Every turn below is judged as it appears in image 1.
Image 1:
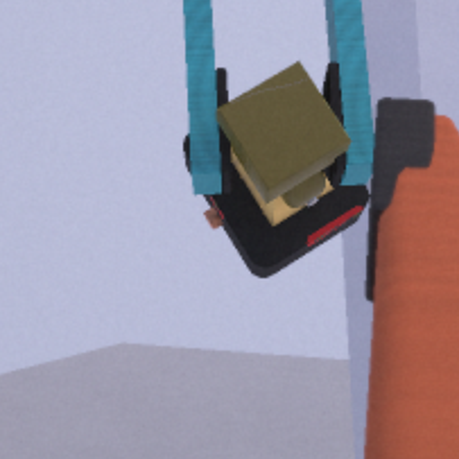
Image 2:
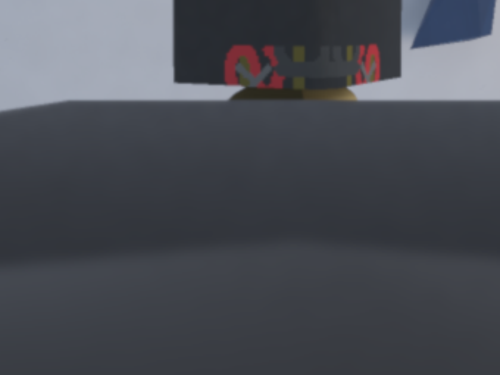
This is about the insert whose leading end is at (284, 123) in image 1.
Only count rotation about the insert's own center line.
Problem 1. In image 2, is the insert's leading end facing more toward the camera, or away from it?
away
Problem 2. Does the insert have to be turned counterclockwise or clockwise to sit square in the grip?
clockwise
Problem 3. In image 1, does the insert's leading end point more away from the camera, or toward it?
toward
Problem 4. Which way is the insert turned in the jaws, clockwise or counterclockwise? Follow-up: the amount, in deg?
counterclockwise, 28°
